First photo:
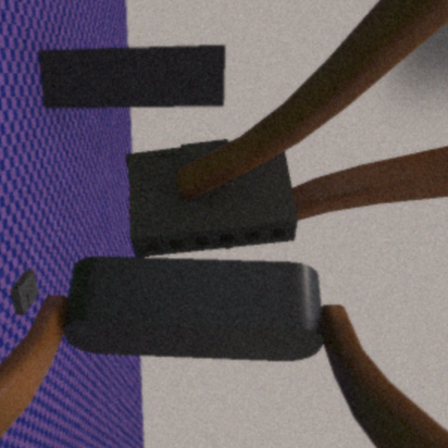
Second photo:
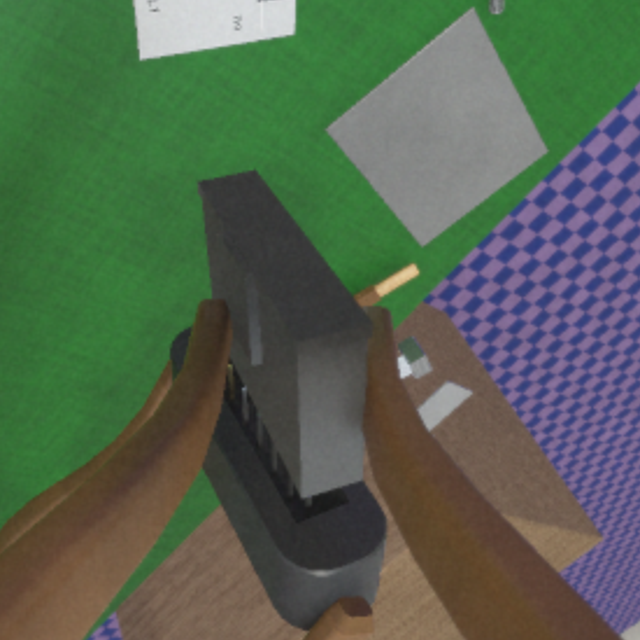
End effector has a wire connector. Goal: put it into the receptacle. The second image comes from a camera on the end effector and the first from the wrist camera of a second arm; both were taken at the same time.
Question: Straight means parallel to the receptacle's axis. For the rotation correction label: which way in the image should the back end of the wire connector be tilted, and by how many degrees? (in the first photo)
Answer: Right, 5.8°
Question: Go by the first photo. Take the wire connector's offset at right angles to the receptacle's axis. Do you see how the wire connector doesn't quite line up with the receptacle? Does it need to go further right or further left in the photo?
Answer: It needs to go further left.
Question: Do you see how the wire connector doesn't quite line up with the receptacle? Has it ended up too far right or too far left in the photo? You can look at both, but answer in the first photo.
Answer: It's ended up too far right.
